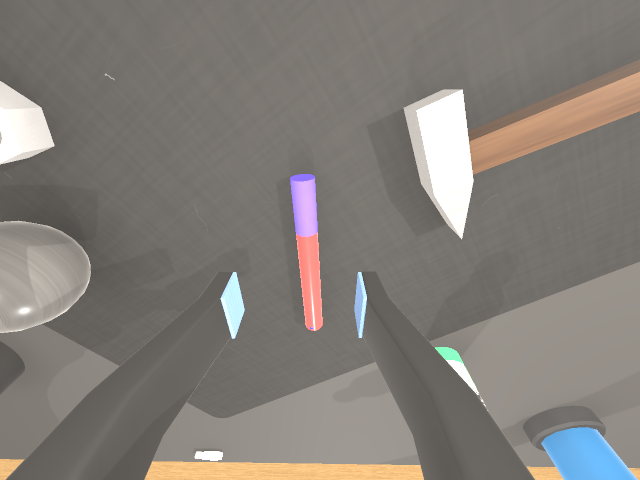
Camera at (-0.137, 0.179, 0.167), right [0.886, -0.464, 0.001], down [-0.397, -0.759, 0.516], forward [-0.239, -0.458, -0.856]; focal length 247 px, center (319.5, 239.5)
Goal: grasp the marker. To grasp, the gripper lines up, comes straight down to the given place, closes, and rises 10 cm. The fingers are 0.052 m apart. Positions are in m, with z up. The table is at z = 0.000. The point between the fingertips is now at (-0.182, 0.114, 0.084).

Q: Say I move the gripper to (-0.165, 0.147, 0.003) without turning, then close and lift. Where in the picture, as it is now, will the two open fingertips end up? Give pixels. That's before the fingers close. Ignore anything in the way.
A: (264, 164) and (344, 164)

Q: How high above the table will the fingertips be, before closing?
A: 0.003 m

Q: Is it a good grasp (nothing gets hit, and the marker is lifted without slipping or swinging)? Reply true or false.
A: true
